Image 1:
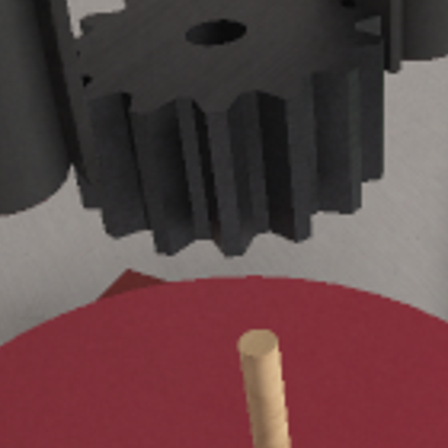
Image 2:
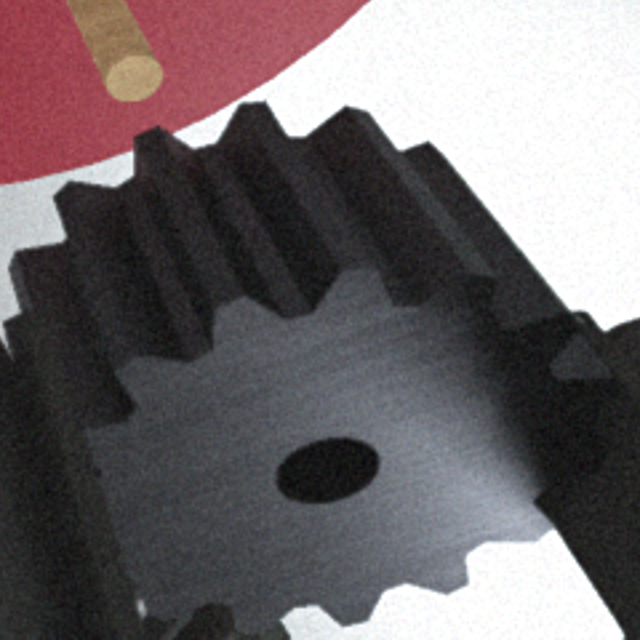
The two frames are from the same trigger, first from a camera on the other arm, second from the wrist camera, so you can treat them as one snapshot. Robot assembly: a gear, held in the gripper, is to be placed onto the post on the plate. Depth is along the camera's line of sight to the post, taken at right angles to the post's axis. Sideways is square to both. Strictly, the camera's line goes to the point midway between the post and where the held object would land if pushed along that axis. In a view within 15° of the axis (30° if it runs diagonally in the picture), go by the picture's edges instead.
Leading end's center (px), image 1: (230,163)
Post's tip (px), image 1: (258,342)
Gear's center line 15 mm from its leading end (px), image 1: (218,52)
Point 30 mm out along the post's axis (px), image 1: (236,163)
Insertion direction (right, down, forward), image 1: [0.03, 0.72, 0.70]
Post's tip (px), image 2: (134,78)
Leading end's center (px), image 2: (235,288)
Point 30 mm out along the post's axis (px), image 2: (241,290)
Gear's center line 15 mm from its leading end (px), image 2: (312,440)
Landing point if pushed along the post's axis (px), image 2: (129,76)
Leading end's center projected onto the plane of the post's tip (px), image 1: (253,342)

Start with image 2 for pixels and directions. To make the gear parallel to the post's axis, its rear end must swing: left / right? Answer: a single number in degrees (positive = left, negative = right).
0
